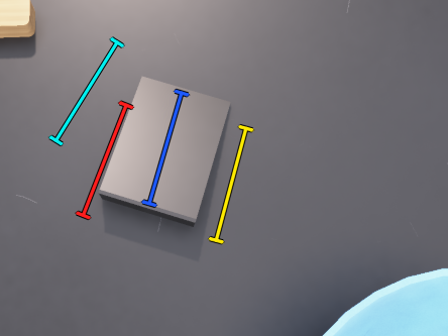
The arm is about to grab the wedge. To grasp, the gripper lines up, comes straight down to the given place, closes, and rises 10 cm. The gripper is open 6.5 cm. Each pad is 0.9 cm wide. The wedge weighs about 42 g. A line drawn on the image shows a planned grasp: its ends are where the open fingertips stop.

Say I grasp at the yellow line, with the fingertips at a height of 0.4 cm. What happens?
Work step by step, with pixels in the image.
Open fingertips: (216, 240) and (246, 128)
Way in: clear.
Between the pads: nothing. They close 0.8 cm to the side of it.
Answer: The fingers miss it, and close on air.
